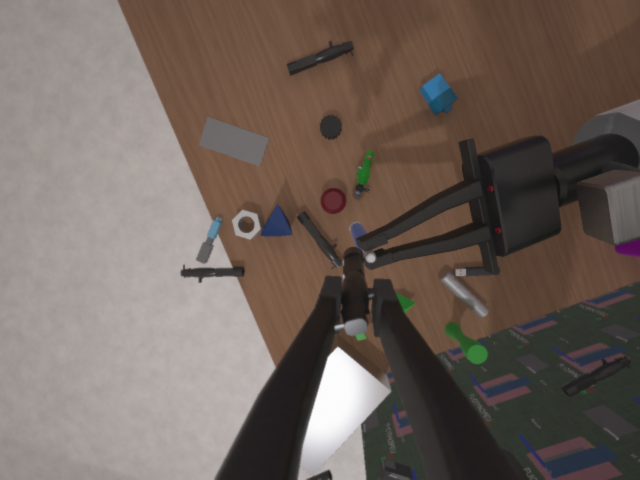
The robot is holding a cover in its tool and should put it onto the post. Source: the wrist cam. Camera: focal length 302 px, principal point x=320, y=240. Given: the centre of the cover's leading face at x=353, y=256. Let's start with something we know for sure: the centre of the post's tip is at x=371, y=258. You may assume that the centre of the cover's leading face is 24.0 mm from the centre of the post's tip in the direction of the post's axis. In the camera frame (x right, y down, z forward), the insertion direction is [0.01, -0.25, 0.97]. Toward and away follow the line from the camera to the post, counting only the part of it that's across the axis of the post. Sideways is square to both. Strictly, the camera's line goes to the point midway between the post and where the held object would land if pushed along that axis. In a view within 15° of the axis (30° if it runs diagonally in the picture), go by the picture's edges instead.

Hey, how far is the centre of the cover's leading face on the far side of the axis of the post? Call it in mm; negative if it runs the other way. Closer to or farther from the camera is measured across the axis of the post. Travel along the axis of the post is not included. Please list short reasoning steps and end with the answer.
Leading end at x=353, y=256, post at x=371, y=258
Gap along the axis ≈ 24.0 mm
Pushed straight on, it lands at x=350, y=246
Its miss has a component of 19.2 px toward the camera
Scale that way ≈ 1.34 px/mm
Offset = 19.2 / 1.34 = 14.3 mm
Answer: -14.3

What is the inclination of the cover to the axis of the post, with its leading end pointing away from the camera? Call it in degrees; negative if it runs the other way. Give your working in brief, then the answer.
Leading end at x=353, y=256
50 mm back along its center line: x=354, y=292
If it were straight, that would be at x=363, y=287
The difference has a component of 1.0 px away from the camera
At about 1.96 px/mm, that's 1.0 / 1.96 = 0.5 mm
Its tail end leans asin(0.5 / 50) = 1° that way, so its leading end points toward the camera
Answer: -1

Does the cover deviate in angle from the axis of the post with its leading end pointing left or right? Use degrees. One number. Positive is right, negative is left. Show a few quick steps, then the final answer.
Leading end at x=353, y=256
50 mm back along its center line: x=354, y=292
If it were straight, that would be at x=363, y=287
The difference has a component of 9.6 px left
At about 2.11 px/mm, that's 9.6 / 2.11 = 4.5 mm
Its tail end leans asin(4.5 / 50) = 5° that way, so its leading end points right
Answer: 5

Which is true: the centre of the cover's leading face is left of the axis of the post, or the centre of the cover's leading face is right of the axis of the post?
Left
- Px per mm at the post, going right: 1.4
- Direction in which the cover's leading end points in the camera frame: [0.09, -0.29, 0.95]
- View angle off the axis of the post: 20 degrees
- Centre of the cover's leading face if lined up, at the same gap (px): x=377, y=270
